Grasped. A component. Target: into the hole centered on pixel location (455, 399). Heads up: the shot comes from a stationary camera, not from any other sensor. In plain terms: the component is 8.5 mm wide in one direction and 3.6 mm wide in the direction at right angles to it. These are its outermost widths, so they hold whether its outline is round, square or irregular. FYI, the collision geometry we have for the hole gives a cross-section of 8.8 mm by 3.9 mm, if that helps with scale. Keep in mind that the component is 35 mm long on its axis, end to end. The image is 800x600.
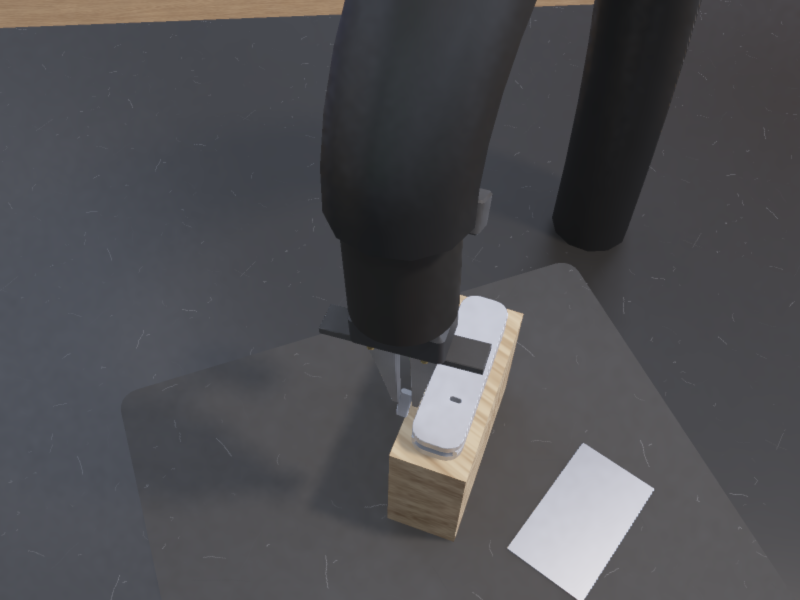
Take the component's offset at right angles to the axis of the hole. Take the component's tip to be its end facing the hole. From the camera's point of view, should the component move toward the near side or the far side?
Toward the far side.

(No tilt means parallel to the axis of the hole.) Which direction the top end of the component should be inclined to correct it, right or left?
It should be inclined to the left.

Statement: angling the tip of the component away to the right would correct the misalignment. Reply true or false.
true

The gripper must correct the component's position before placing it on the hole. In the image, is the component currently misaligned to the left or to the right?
To the left

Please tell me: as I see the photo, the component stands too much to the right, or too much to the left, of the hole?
Too much to the left

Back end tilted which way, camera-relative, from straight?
Toward the camera.
